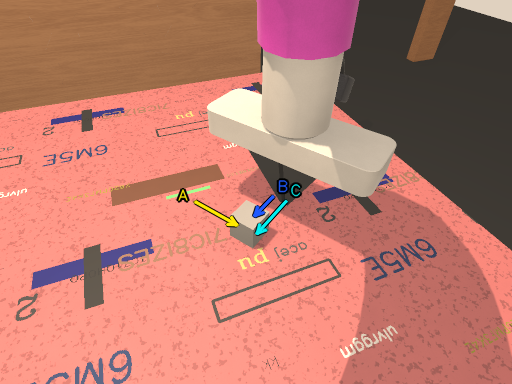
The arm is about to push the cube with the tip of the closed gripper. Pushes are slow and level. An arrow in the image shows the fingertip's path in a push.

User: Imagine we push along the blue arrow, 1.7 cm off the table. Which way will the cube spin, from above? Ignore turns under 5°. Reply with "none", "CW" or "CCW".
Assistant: none
